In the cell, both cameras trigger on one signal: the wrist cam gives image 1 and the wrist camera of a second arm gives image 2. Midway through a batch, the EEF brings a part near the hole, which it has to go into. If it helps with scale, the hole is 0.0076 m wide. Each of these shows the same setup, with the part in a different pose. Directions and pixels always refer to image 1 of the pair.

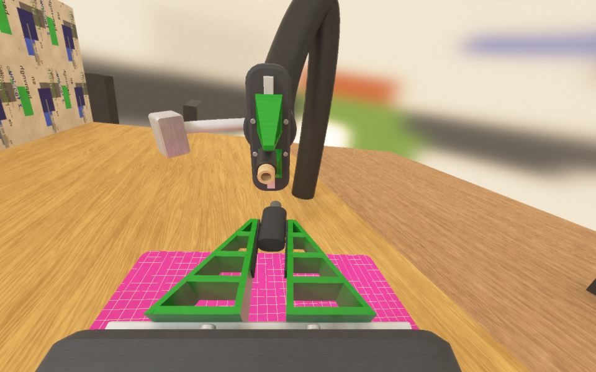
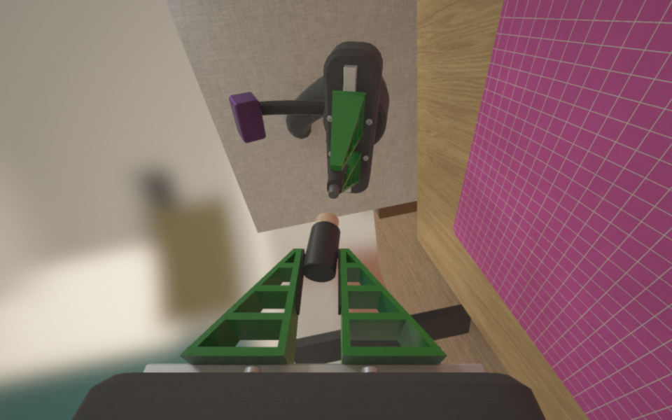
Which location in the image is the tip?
[275, 204]
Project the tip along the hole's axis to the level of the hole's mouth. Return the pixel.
[275, 177]
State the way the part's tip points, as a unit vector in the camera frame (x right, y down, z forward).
[0.00, -0.60, 0.80]
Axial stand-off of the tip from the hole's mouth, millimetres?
29.9 mm

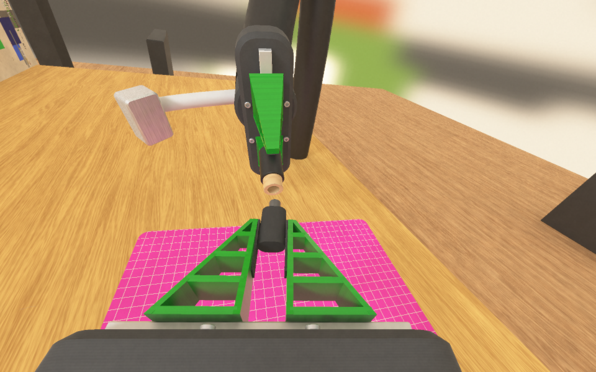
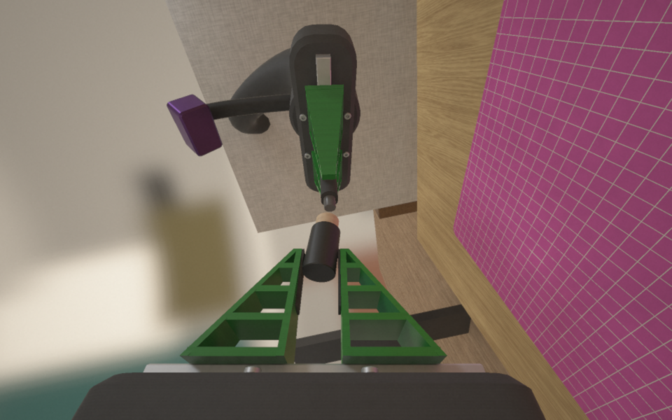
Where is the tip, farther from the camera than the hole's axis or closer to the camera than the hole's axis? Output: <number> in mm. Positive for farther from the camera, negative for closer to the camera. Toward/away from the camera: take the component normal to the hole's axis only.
0.1
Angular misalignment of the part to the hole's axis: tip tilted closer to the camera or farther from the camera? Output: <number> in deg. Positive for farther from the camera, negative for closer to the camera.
9
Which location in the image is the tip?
[275, 202]
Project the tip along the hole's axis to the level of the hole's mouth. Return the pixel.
[273, 189]
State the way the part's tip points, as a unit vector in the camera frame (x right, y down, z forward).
[-0.01, -0.68, 0.73]
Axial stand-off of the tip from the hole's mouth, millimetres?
10.0 mm

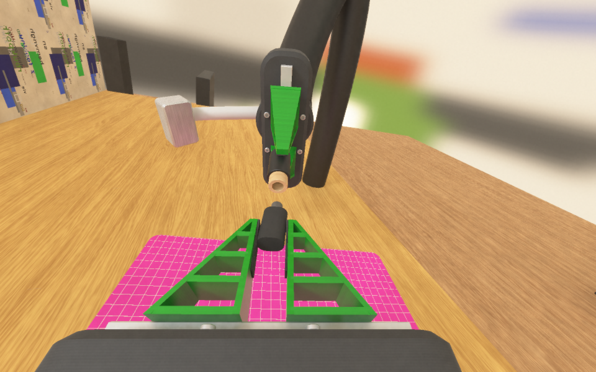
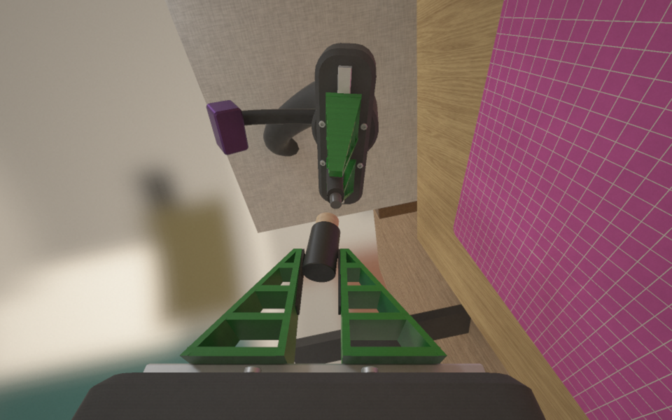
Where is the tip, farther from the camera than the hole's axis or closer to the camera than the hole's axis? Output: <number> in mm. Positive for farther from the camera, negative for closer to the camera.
3.3
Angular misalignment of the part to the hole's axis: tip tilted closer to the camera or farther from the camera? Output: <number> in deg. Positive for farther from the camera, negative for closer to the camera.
8
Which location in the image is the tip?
[277, 205]
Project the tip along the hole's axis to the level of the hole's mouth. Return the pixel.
[278, 190]
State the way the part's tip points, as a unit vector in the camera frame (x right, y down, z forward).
[0.03, -0.57, 0.82]
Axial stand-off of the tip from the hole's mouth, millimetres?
13.4 mm
